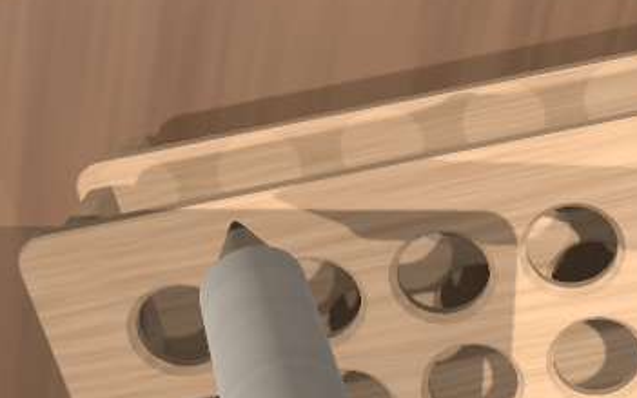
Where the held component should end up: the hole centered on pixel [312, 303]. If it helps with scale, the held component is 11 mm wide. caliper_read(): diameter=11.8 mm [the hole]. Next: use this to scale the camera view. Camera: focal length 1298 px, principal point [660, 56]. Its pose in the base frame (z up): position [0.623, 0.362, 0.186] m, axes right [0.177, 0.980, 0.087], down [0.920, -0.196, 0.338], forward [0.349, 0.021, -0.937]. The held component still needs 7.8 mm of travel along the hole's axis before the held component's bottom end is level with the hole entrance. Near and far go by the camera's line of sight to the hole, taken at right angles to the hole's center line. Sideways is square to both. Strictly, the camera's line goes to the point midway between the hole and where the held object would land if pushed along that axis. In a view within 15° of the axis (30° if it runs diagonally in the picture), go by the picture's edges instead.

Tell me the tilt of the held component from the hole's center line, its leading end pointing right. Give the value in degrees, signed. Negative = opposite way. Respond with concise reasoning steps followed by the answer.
Leading end at [235, 225]
30 mm back along its center line: [275, 369]
If it were straight, that would be at [165, 370]
The difference has a component of 102.2 px right
At about 10.71 px/mm, that's 102.2 / 10.71 = 9.5 mm
Its tail end leans asin(9.5 / 30) = 18° that way, so its leading end points left
So: -18
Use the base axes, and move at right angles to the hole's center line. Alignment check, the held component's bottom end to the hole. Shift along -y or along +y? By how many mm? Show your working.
Move right ≈ 12.0 mm, along [0.56, 0.83, 0.00]
Move farther from the camera ≈ 11.5 mm, along [0.83, -0.56, 0.00]
y: 12.0 × 0.83 + 11.5 × -0.56 = 3.5 mm
So: +y, 3.5 mm
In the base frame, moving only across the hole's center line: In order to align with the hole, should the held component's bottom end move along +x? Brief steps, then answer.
Move right ≈ 12.0 mm, along [0.56, 0.83, 0.00]
Move farther from the camera ≈ 11.5 mm, along [0.83, -0.56, 0.00]
x: 12.0 × 0.56 + 11.5 × 0.83 = 16.3 mm
So: yes
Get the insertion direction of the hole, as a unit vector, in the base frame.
[0.00, 0.00, -1.00]
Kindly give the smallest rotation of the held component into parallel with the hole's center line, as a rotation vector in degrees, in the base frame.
[18, -6, 0]
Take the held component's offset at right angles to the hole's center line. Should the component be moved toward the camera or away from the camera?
away from the camera
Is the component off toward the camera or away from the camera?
toward the camera
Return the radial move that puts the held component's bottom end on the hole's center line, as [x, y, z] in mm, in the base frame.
[16.2, 3.5, 0.0]
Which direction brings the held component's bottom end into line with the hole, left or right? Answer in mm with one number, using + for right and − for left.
12.0
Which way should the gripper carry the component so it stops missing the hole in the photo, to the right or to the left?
It should carry it to the right.
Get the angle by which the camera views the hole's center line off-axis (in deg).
32°
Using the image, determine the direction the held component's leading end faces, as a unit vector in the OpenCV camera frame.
[-0.41, -0.36, 0.84]
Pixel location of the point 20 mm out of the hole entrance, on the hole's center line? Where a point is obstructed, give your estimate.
[283, 396]
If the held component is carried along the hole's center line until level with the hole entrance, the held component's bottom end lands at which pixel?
[249, 196]
